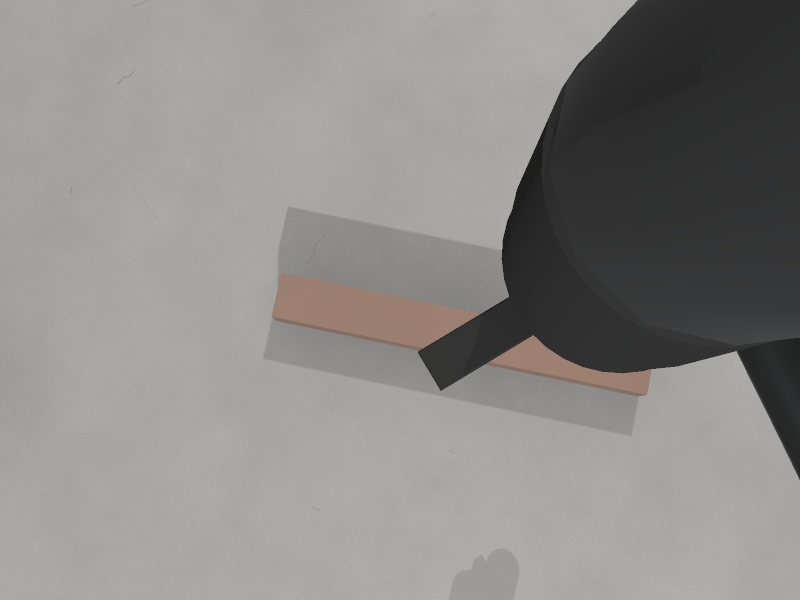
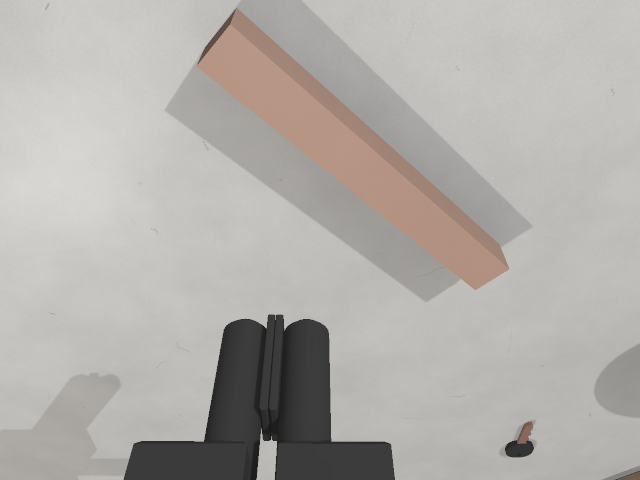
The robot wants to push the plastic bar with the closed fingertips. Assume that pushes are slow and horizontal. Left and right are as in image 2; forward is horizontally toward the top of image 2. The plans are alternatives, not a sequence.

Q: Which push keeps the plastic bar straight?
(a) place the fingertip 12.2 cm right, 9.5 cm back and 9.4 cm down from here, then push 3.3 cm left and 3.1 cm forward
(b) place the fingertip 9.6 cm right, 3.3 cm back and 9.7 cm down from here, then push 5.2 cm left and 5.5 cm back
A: (a)

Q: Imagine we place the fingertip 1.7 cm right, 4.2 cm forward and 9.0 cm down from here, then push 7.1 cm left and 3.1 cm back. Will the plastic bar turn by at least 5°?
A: Yes.

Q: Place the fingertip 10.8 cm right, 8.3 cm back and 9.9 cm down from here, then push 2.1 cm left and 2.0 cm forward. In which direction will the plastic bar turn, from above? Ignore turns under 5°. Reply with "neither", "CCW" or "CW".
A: neither

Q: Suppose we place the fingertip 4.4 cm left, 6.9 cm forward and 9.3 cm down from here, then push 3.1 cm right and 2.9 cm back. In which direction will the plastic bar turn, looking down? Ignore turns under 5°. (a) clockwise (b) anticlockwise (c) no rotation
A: c

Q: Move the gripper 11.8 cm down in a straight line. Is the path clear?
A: No

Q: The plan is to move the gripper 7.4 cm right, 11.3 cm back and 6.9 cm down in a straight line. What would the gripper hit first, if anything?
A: Nothing

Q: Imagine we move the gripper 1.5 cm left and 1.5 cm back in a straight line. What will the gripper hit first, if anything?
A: Nothing

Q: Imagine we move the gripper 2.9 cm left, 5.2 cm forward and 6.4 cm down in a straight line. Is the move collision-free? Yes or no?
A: Yes
